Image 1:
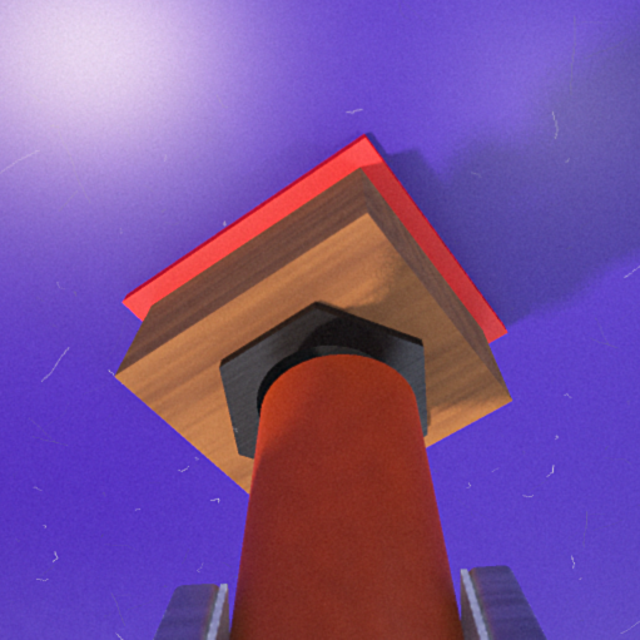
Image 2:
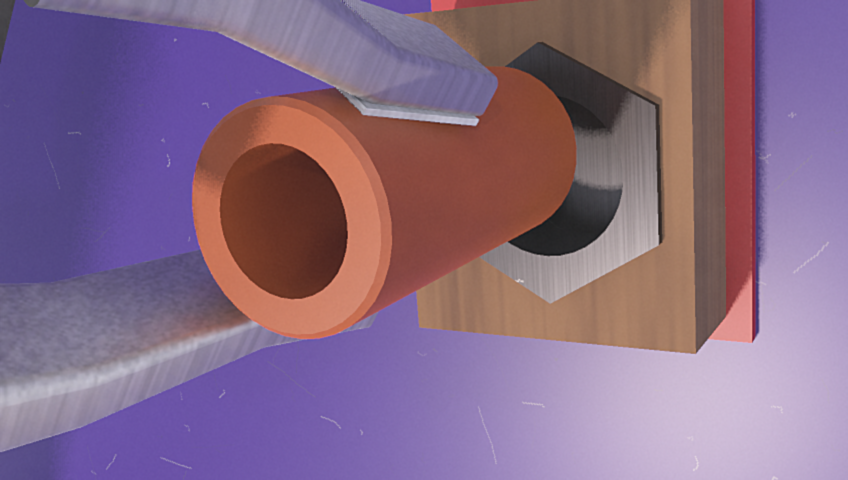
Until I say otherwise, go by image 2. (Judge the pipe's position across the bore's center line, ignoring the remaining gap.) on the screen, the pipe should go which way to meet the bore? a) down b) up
a

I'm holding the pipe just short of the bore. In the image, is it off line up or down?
up

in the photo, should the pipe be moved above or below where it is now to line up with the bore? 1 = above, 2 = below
2

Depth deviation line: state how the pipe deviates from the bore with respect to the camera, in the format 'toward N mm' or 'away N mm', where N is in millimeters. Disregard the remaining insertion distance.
away 3.0 mm

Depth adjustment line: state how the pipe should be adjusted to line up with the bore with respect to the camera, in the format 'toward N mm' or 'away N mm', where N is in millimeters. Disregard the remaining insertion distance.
toward 3.0 mm

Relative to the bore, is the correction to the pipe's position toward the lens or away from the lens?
Toward the lens
